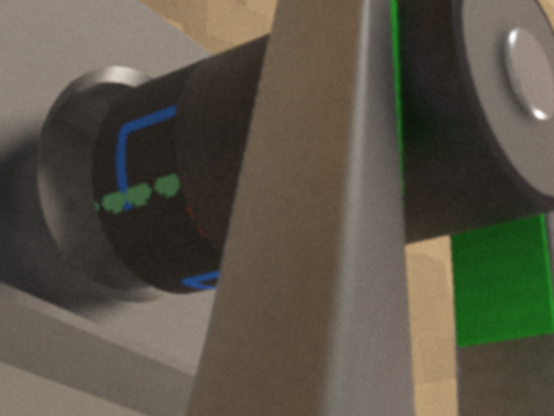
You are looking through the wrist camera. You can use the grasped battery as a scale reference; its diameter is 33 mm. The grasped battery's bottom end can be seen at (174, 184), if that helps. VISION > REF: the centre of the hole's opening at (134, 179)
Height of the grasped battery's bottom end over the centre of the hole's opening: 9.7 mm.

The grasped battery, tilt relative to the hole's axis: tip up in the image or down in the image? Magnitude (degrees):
0°
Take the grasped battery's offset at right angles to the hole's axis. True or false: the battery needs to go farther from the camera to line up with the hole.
True
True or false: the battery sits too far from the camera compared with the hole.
False
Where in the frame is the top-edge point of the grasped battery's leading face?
(145, 82)
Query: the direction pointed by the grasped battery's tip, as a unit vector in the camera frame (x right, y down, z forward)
[-0.80, 0.33, 0.50]
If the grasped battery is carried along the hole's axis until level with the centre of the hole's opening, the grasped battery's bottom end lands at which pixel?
(131, 197)
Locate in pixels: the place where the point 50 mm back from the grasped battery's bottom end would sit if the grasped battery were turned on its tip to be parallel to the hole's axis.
(450, 99)
